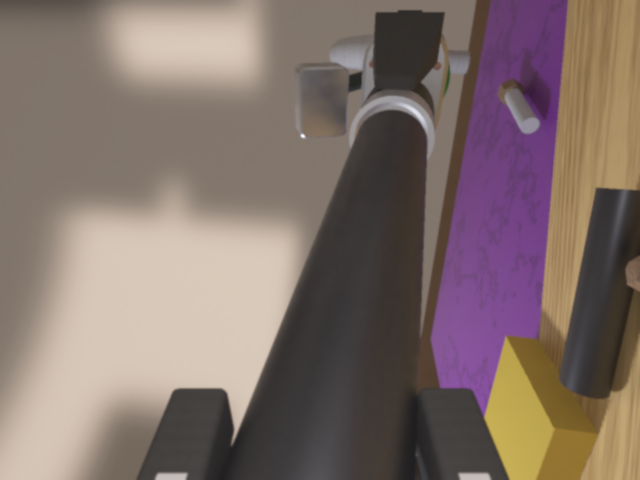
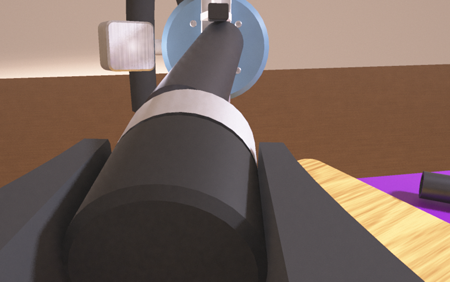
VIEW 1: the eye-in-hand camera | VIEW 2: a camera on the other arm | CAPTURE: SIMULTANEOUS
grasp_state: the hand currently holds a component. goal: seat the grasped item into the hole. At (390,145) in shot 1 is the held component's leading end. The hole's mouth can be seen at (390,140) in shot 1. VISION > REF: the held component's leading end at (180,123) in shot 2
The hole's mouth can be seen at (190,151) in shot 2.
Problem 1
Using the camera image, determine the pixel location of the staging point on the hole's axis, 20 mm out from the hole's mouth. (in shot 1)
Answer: (386,155)
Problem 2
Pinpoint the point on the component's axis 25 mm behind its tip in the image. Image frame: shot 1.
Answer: (384,174)
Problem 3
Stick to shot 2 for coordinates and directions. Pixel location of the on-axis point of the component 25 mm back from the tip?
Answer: (192,98)
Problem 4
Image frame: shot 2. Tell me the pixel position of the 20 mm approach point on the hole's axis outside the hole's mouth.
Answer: (195,123)
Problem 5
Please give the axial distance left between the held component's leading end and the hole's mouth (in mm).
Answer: 23.7 mm
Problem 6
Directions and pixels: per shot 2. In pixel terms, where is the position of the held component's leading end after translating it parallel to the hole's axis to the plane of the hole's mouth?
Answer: (171,154)
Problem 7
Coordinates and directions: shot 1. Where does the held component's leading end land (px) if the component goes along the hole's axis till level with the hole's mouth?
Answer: (395,127)
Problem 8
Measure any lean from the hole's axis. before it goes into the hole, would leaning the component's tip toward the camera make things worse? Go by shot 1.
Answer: yes
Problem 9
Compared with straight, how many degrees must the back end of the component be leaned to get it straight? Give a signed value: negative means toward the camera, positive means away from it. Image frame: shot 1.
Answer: -5°
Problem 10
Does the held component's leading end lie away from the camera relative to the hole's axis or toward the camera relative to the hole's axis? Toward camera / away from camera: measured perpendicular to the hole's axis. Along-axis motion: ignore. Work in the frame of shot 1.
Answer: toward
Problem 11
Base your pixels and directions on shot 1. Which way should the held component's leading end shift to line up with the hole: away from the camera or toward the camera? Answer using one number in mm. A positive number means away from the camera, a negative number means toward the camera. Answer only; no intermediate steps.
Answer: 6.1
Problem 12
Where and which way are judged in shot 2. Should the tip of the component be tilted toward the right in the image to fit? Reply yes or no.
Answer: yes
